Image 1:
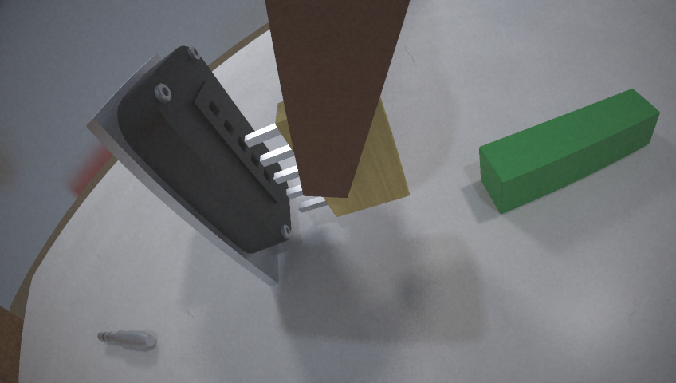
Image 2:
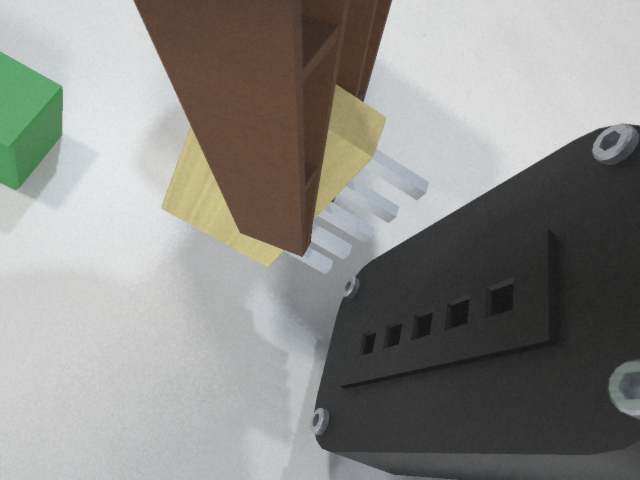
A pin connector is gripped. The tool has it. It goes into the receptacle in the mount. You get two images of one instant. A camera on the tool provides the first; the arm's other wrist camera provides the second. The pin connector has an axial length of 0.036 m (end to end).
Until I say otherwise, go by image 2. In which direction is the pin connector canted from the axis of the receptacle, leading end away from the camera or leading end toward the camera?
toward

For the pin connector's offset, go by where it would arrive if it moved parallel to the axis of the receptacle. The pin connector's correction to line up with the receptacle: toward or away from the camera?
Toward

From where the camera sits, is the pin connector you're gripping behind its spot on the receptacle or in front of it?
Behind

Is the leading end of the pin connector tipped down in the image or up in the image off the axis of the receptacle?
down

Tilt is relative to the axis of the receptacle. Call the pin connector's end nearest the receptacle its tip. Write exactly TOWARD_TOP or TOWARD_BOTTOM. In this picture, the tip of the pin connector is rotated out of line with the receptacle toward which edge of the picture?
TOWARD_BOTTOM

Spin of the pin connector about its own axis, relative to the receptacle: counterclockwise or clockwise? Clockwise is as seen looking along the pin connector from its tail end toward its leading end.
counterclockwise
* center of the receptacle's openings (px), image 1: (242, 144)
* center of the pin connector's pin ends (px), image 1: (276, 178)
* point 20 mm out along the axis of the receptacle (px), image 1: (294, 118)
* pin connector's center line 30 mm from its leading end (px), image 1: (372, 146)
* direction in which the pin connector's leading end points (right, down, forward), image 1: [-0.93, 0.29, 0.22]
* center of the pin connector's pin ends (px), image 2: (369, 235)
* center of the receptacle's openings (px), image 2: (422, 324)
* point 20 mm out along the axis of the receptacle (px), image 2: (315, 273)
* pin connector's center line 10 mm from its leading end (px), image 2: (323, 208)
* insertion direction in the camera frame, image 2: [0.86, 0.43, 0.27]
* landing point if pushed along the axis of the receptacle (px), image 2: (409, 256)
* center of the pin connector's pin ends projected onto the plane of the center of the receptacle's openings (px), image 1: (250, 190)

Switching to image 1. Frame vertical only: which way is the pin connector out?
Toward the bottom

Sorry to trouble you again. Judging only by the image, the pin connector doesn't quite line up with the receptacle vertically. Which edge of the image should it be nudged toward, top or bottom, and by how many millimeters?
Top, 14.4 mm
